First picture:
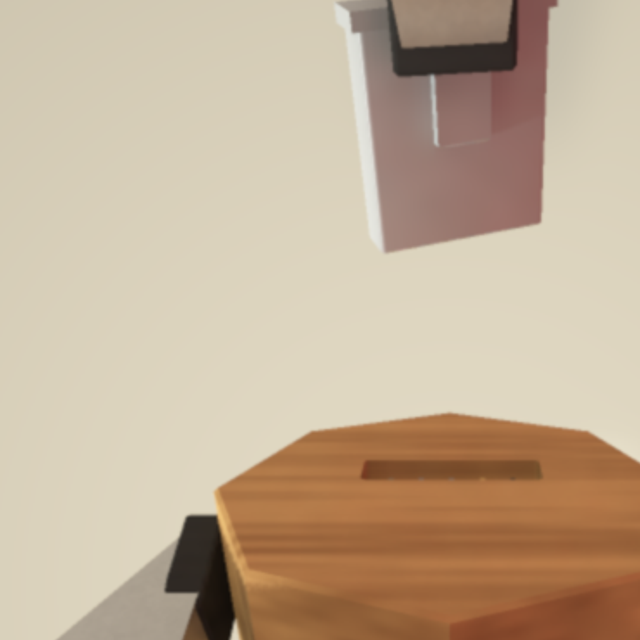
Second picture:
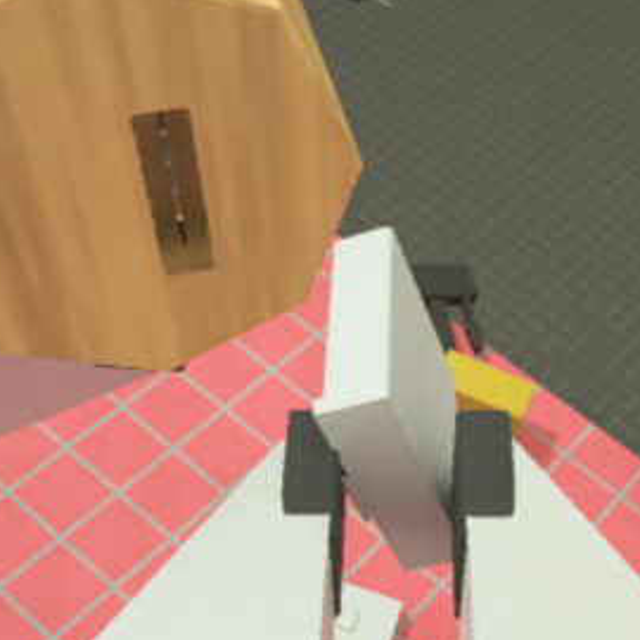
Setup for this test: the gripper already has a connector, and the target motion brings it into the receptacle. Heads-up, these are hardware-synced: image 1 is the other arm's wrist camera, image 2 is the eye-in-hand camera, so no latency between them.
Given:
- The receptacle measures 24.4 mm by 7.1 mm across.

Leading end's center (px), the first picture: [456, 231]
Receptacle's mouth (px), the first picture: [451, 469]
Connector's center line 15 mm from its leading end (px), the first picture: [451, 111]
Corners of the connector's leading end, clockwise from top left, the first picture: [369, 237], [524, 208], [543, 224], [382, 255]
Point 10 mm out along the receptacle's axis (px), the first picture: [451, 397]
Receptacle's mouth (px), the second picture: [176, 197]
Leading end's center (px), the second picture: [398, 315]
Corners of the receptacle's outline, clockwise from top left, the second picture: [129, 115], [189, 106], [216, 268], [164, 277]
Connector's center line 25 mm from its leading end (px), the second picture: [396, 477]
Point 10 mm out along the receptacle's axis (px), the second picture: [186, 247]
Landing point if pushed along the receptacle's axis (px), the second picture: [347, 176]
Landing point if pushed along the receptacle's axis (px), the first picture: [455, 415]
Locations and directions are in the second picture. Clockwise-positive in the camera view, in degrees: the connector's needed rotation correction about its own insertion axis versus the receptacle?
19°
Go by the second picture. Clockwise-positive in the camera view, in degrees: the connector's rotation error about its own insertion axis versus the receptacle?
-19°
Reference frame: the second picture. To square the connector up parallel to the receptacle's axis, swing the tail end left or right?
Right
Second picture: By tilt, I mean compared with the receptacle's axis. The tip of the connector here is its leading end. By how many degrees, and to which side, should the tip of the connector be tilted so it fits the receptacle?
14° to the left
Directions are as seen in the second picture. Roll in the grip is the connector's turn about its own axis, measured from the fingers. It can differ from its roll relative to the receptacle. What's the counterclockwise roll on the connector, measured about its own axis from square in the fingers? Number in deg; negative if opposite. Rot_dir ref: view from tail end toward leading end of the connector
+20
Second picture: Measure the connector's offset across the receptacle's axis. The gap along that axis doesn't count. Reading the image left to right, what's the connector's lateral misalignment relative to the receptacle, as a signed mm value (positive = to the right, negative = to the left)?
+22.1 mm
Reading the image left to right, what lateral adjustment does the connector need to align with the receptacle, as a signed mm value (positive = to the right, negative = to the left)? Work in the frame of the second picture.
-22.1 mm
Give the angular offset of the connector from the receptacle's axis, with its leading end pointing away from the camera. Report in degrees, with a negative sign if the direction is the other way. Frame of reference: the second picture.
+5
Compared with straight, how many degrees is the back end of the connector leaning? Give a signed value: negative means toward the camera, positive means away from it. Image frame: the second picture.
-5°
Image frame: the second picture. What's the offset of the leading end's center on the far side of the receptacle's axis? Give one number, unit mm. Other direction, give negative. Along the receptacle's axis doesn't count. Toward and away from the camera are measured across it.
+3.7
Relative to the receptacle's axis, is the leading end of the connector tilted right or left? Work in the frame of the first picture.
Right
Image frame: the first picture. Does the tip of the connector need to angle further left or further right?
Further left
